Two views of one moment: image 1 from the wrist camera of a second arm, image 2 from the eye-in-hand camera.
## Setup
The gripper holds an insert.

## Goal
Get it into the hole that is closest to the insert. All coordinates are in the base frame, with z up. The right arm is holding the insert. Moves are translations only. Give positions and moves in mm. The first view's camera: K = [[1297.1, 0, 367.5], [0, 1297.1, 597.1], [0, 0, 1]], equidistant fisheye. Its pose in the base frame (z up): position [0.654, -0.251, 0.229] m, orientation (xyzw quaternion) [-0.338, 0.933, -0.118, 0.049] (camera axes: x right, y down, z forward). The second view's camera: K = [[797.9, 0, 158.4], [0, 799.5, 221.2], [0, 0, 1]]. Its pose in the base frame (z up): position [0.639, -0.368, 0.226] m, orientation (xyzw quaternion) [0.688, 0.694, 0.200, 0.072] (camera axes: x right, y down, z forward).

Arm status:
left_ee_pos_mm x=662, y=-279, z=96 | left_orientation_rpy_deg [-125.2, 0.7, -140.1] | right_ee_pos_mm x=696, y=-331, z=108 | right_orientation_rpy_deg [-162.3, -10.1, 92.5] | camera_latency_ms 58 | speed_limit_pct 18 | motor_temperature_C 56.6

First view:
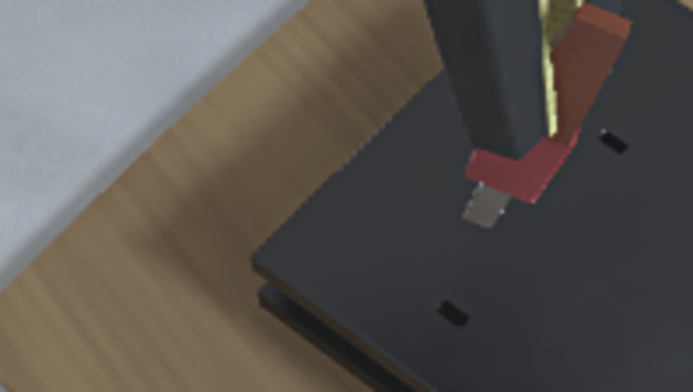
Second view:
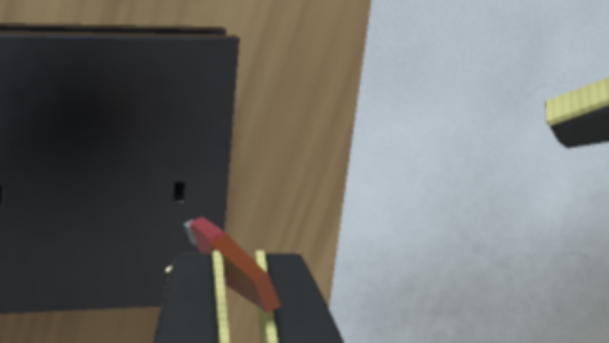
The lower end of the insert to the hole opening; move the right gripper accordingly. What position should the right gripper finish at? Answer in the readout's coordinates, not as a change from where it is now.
x=697, y=-328, z=82
